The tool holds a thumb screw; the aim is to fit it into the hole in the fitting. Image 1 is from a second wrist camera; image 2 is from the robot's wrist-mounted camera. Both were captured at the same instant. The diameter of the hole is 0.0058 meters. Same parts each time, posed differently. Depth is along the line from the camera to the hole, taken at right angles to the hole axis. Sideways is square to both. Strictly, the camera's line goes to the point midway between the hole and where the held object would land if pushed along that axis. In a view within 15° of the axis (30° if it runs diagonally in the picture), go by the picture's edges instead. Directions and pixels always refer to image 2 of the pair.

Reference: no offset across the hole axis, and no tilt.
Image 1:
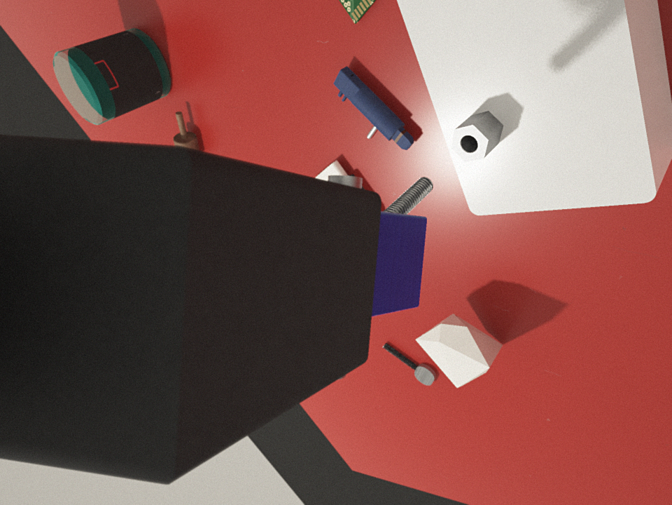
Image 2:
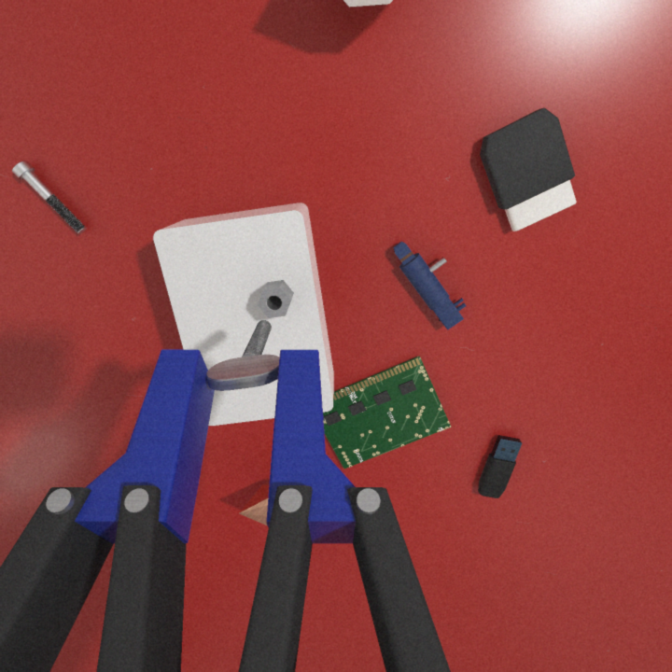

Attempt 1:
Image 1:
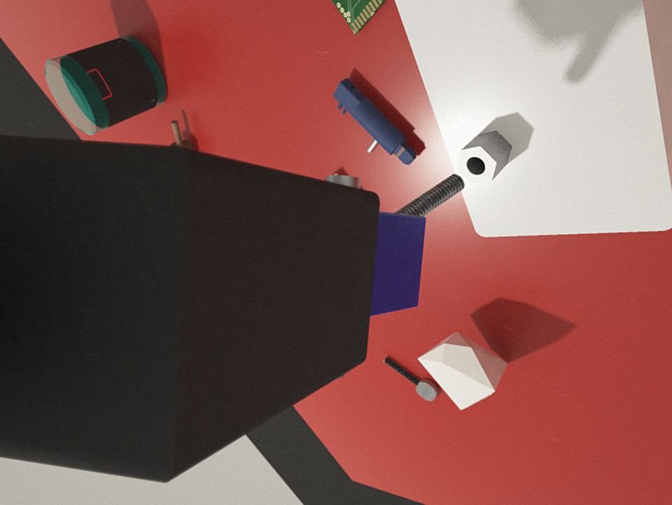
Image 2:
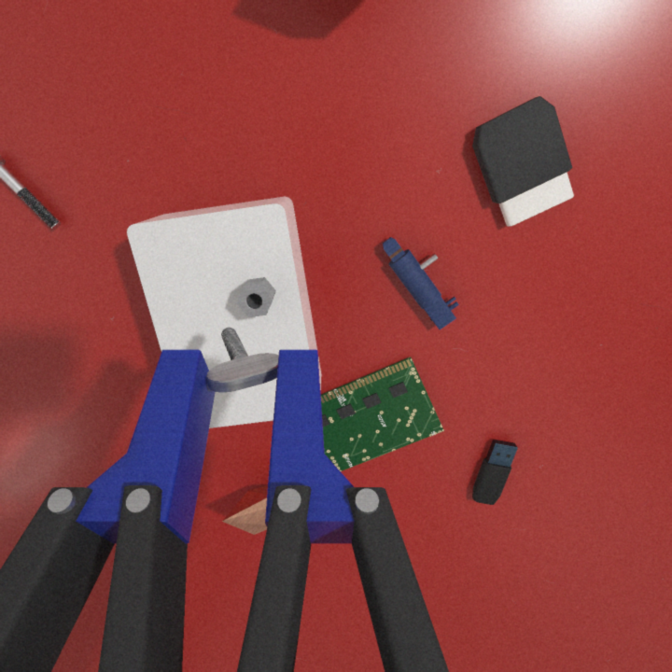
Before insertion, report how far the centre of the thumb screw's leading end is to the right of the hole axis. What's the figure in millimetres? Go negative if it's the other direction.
-1.9
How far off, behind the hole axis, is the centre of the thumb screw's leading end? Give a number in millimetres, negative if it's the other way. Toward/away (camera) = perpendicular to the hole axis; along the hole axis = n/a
+7.3
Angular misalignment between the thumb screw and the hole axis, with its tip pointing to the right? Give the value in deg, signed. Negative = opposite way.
-15
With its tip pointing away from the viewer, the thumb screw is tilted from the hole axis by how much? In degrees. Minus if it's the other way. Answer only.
+13

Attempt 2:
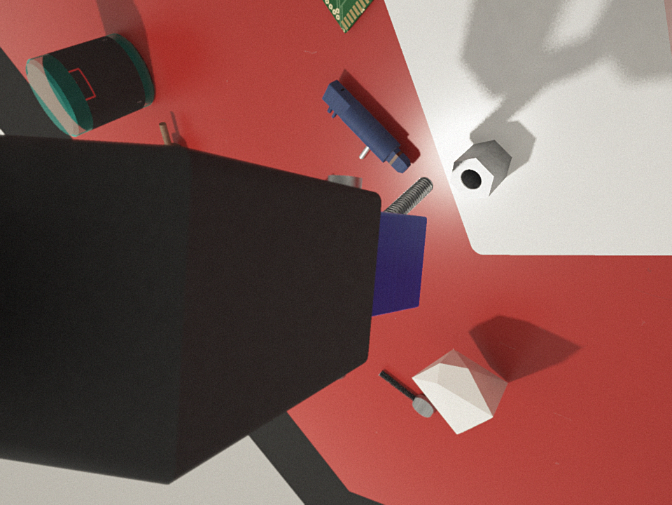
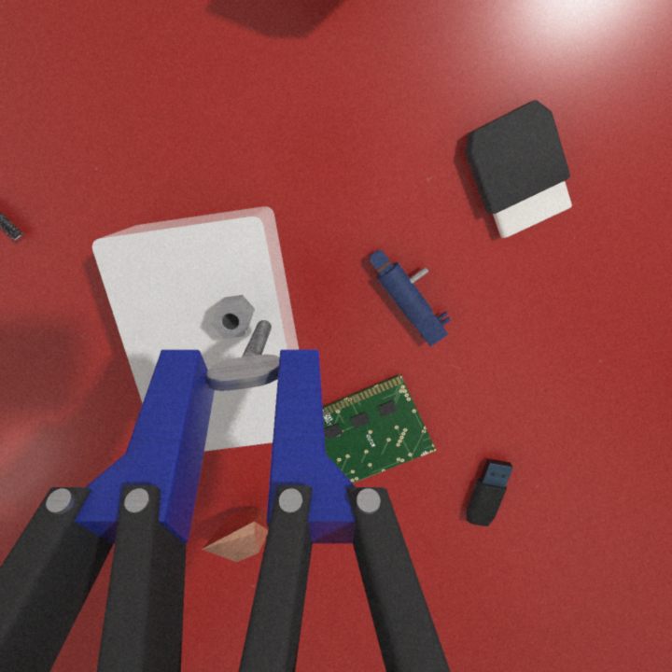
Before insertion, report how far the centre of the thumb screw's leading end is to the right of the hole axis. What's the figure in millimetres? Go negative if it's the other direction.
+10.6
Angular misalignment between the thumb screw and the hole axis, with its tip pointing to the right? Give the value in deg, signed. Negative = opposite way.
+1

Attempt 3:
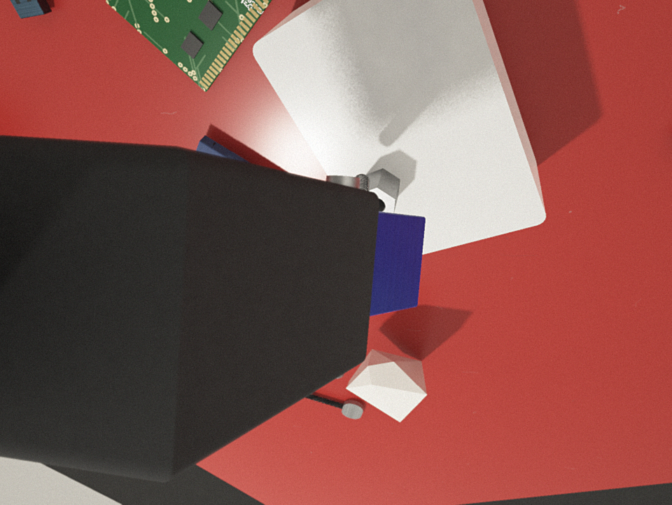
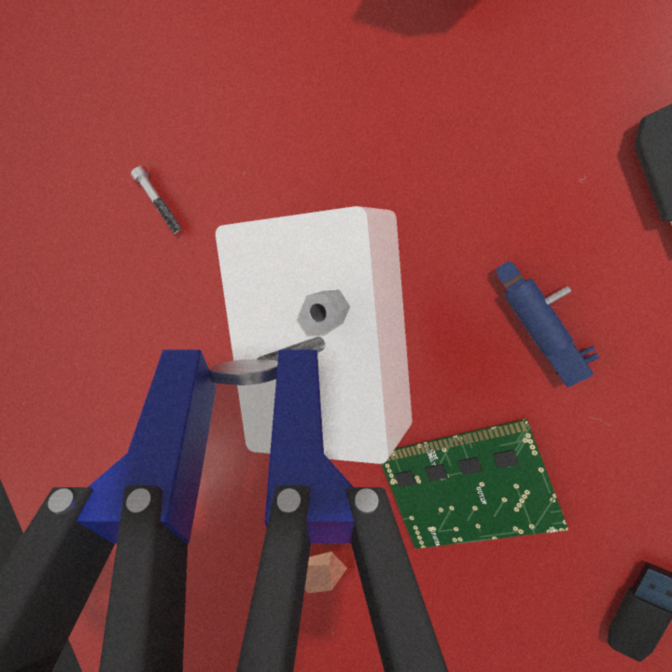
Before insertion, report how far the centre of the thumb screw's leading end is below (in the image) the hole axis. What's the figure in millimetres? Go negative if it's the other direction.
+9.2
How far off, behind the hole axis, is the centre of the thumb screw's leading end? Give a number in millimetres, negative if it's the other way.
+3.8
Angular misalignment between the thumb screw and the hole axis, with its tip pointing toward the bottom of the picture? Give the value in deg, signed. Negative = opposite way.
+3
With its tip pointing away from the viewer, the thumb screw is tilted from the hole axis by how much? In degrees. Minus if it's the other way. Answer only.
-7

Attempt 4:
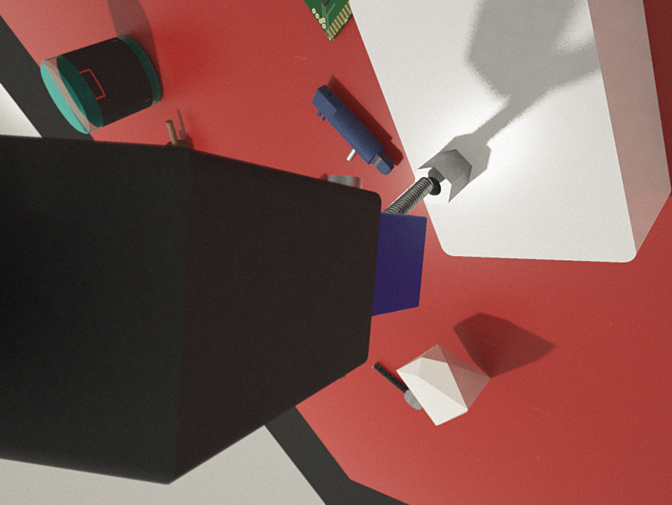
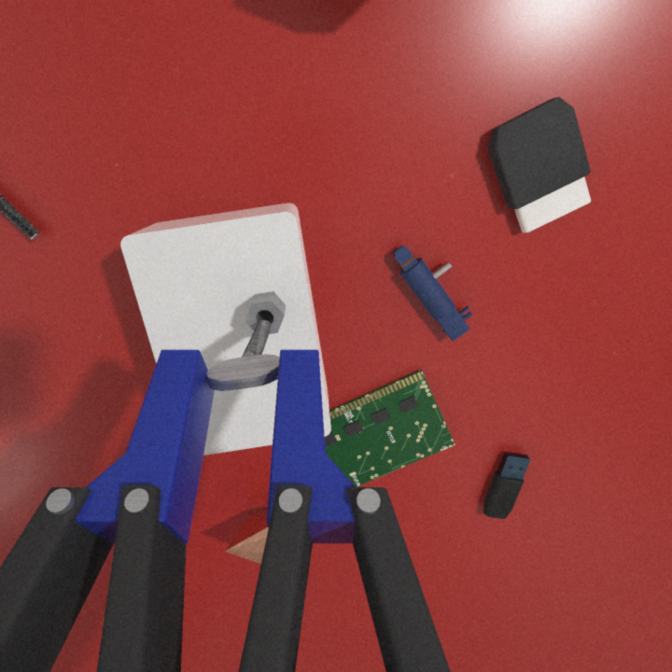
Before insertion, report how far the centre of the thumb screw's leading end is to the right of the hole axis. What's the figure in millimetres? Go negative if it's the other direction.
+0.5
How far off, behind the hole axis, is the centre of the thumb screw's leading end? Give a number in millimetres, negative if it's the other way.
+2.0
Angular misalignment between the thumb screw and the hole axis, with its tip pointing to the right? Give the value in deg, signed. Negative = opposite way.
+3
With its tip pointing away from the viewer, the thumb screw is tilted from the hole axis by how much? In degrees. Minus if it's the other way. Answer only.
-1
